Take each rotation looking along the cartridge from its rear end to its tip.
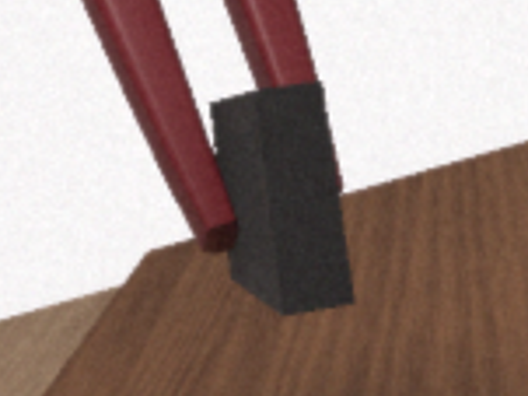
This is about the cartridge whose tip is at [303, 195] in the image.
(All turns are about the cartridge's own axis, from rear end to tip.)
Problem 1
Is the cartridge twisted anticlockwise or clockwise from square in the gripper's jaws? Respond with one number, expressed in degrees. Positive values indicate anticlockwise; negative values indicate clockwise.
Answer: +8
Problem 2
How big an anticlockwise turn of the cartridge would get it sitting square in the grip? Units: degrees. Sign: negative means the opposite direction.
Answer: -8
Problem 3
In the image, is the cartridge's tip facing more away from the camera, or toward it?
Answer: toward
